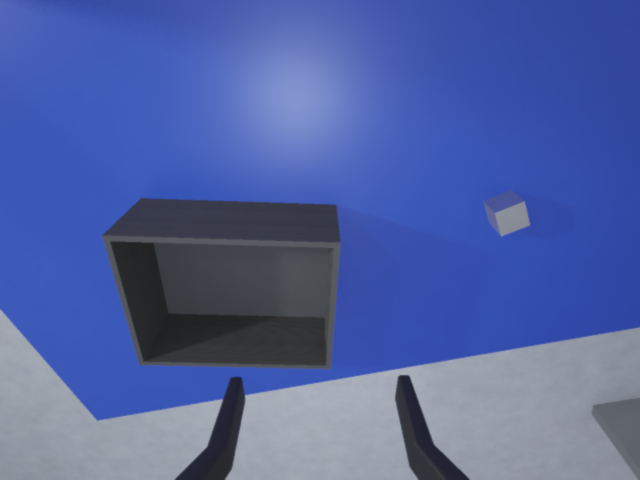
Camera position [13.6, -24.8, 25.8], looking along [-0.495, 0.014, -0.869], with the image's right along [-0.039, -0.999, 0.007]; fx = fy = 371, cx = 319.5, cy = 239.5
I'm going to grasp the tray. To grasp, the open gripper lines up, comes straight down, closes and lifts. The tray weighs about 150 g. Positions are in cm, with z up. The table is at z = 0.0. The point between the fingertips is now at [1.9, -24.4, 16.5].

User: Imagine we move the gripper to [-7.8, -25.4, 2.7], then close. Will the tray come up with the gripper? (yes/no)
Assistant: yes
